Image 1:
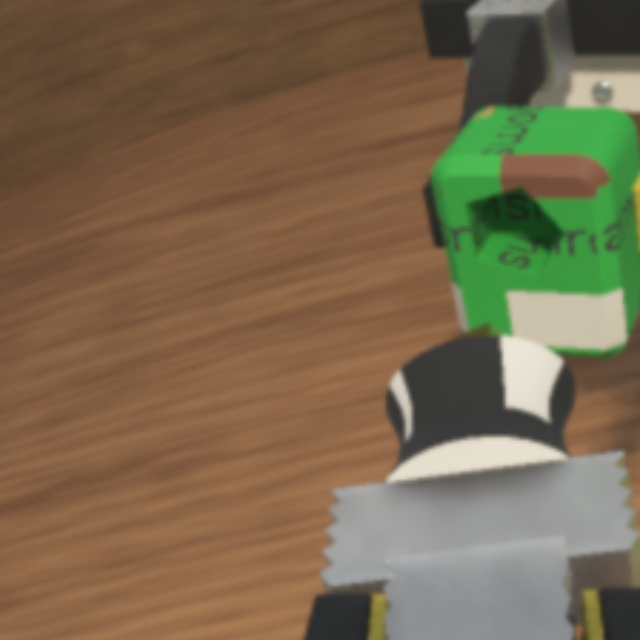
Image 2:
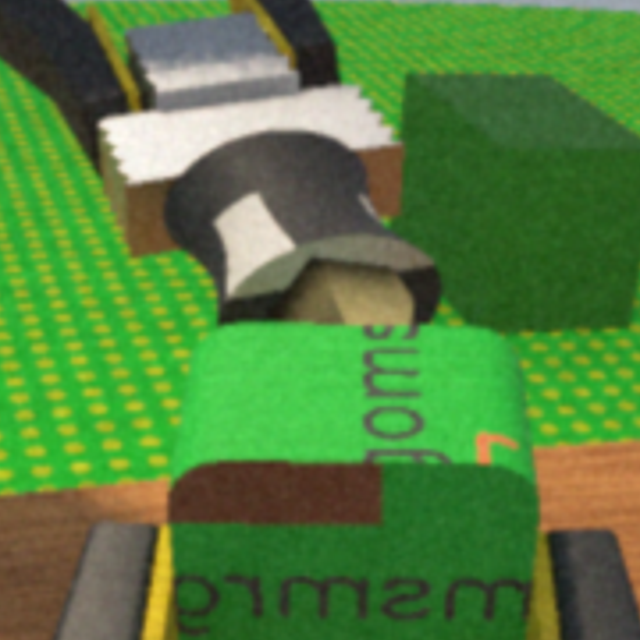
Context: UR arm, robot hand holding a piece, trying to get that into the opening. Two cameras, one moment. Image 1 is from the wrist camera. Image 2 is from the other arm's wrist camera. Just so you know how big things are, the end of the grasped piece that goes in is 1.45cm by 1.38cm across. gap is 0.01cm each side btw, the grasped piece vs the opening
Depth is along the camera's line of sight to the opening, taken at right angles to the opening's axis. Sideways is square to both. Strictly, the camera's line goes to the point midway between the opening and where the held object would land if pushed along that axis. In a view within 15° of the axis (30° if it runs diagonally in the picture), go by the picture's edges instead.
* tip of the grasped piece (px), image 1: (479, 358)
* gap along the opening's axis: 20.3 mm

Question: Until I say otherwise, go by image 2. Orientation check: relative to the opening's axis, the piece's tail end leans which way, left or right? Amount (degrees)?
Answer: 19.3° left

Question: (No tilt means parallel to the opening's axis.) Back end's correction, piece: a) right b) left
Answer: a

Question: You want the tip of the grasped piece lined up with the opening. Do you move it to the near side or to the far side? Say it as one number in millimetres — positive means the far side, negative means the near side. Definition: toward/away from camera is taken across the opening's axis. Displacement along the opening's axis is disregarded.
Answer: -8.3

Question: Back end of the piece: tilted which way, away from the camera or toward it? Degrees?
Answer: Toward the camera, 4.3°

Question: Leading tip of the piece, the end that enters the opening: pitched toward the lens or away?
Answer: Away
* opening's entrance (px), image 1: (512, 232)
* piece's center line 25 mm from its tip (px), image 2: (289, 238)
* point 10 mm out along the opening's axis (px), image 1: (491, 266)
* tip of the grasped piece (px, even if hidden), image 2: (365, 371)
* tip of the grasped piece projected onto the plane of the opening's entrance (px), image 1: (522, 282)
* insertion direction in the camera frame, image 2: [-0.03, 0.66, -0.75]
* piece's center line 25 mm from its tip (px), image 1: (482, 462)
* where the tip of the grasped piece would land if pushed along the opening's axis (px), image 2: (364, 502)
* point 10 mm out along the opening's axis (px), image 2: (370, 358)
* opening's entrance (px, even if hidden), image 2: (370, 425)

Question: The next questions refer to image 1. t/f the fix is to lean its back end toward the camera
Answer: false

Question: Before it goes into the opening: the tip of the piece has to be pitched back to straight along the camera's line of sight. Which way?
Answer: Toward the lens
